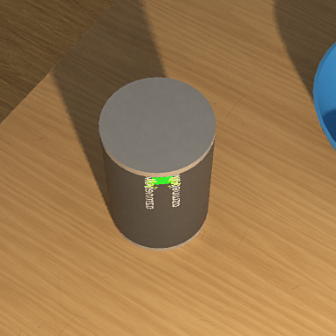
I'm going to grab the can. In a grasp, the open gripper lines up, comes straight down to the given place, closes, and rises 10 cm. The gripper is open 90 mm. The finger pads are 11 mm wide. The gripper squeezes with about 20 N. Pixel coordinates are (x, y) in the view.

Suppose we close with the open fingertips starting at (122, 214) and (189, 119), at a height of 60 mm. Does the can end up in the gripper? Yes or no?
Yes
